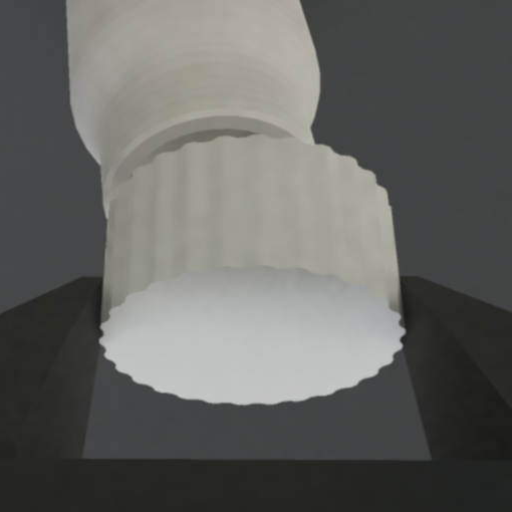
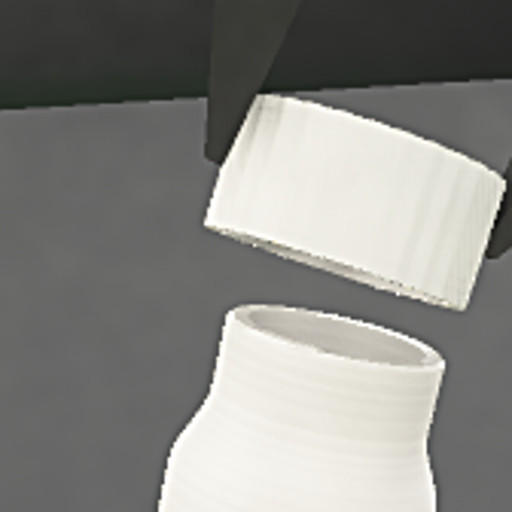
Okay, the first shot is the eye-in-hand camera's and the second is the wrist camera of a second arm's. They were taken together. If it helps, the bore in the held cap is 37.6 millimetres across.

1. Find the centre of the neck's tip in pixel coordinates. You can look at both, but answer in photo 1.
(213, 198)
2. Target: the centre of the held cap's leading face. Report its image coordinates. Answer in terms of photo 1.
(248, 224)
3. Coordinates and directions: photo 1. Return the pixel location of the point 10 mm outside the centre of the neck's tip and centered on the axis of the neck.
(221, 242)
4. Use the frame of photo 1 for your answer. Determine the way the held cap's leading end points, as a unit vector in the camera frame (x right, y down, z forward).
[0.01, -0.85, 0.52]
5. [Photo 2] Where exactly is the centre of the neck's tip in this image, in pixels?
(337, 334)
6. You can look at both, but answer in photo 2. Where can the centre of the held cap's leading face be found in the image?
(335, 268)
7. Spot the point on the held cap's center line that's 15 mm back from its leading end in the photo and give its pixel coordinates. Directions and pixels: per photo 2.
(363, 177)
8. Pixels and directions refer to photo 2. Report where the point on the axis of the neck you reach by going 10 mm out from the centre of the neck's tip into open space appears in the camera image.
(350, 275)
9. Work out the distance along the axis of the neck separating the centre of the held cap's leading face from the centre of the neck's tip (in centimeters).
1.14
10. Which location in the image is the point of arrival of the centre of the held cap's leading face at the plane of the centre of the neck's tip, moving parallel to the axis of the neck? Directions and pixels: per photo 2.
(319, 337)
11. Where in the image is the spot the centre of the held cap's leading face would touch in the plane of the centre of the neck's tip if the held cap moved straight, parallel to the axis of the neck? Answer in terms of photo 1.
(237, 173)
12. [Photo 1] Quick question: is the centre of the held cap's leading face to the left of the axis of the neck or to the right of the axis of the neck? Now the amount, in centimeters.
0.46 cm right
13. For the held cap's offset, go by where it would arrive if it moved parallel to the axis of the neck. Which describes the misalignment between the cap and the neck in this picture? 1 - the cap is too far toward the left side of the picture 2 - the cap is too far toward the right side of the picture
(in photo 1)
2
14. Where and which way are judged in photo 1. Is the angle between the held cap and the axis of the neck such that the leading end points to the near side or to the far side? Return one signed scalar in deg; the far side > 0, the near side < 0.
-8
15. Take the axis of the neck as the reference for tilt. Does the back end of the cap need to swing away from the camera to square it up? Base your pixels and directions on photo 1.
No
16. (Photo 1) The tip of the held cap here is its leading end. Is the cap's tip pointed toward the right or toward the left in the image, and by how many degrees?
Toward the right, 8°
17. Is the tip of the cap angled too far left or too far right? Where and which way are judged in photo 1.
Too far right
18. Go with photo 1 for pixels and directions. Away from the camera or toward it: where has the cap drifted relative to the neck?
Toward it
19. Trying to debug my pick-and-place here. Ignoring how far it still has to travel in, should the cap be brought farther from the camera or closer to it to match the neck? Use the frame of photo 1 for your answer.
Farther
